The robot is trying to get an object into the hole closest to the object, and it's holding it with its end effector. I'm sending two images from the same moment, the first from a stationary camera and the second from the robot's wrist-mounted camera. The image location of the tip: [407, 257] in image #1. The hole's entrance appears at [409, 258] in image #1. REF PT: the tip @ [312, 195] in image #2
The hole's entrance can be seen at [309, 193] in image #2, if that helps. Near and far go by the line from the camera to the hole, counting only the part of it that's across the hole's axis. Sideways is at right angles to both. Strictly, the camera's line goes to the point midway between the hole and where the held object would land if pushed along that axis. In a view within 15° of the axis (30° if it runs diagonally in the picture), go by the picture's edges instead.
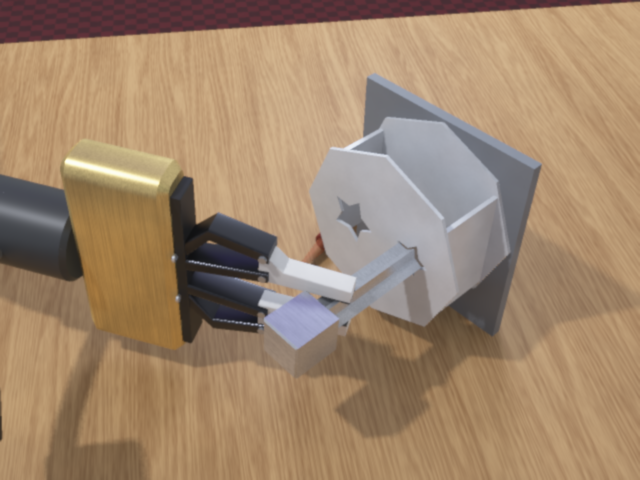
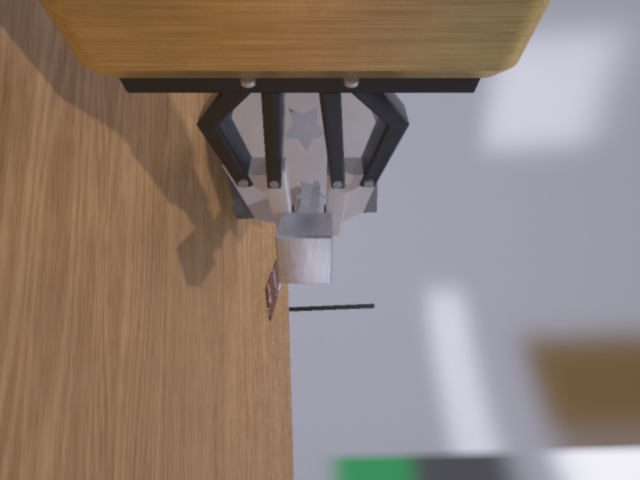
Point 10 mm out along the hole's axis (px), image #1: [398, 266]
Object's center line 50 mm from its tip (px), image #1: [349, 299]
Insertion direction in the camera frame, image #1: [0.73, -0.46, 0.51]
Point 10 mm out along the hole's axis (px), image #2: [308, 197]
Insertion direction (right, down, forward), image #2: [0.01, -0.44, 0.90]
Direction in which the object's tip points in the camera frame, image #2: [0.01, -0.45, 0.89]
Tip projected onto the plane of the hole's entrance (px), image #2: [312, 194]
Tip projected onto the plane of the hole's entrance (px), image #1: [410, 255]

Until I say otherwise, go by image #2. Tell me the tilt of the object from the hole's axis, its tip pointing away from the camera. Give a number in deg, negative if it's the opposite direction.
0

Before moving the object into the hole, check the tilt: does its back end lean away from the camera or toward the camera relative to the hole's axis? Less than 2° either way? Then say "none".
none

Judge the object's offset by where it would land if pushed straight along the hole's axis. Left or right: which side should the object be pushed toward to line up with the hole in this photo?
left

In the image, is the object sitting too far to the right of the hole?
Yes

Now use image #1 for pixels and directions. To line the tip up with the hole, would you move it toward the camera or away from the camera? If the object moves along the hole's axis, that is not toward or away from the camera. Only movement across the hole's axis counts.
Away

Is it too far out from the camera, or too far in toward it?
Too far in toward the camera, 2 mm.
